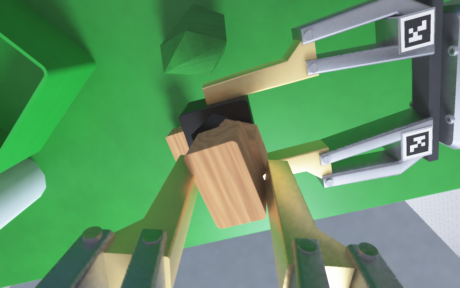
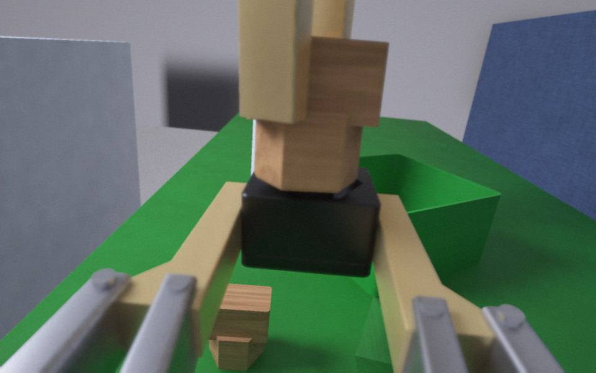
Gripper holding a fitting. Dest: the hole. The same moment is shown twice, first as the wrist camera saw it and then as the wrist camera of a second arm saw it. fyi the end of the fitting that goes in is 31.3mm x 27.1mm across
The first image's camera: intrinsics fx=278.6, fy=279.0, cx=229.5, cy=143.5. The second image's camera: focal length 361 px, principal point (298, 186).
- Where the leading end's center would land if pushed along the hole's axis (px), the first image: (236, 143)
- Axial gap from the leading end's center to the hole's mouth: 2.4 mm
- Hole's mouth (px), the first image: (222, 143)

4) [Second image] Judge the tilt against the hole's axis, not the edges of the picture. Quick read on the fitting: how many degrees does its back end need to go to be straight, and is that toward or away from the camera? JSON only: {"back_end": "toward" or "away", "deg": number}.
{"back_end": "toward", "deg": 5}
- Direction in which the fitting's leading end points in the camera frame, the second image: [-0.07, 0.96, 0.27]
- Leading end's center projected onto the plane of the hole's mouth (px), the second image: (305, 186)
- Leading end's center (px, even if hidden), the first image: (236, 145)

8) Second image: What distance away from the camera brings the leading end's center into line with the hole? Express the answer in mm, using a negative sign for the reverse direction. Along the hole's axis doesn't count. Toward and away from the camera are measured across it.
7.3
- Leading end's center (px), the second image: (305, 179)
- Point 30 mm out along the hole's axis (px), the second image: (320, 82)
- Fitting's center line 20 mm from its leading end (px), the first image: (232, 164)
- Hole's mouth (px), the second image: (312, 179)
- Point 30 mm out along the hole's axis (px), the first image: (217, 171)

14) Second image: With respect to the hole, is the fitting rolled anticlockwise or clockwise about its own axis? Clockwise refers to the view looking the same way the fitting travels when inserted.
Anticlockwise

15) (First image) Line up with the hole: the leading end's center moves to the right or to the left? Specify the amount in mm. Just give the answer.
7.5 mm left

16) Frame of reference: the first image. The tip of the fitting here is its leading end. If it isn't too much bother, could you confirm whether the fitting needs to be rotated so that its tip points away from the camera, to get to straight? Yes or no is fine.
Yes

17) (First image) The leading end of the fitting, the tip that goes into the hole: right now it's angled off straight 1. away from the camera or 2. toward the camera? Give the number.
2
